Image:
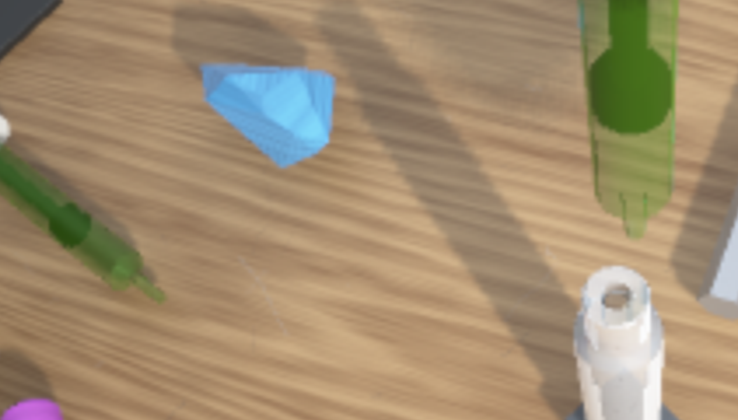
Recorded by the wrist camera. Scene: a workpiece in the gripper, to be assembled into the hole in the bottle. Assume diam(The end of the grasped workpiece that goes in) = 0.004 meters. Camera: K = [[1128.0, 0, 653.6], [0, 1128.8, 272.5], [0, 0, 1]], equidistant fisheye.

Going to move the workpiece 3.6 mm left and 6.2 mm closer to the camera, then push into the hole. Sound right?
Yes. It's already straight, so go ahead.
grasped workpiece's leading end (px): (634, 231)
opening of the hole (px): (615, 295)
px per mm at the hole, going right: 5.7
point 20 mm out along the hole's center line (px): (613, 245)
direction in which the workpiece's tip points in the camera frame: [0.00, 0.44, 0.90]
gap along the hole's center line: 12.4 mm
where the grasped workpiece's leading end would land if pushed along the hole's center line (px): (635, 262)
